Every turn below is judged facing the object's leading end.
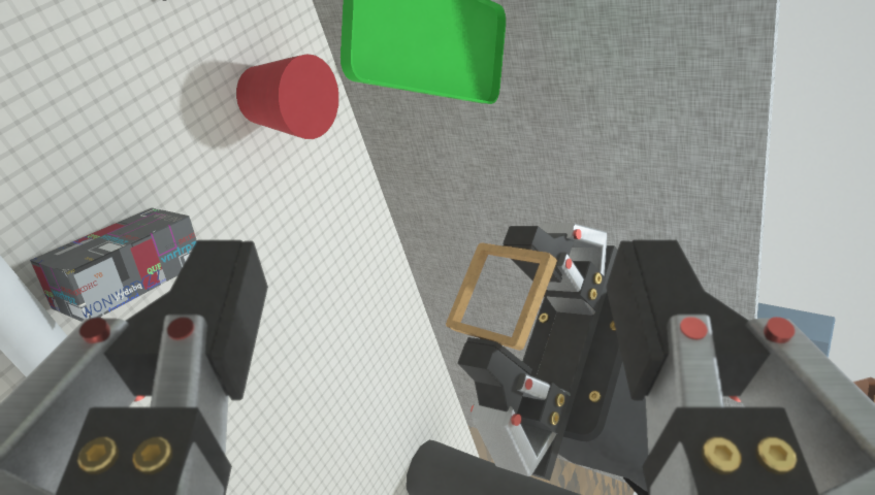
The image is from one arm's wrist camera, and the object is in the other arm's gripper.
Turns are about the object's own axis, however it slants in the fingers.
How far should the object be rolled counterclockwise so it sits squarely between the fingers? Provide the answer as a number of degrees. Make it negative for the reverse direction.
+7.1
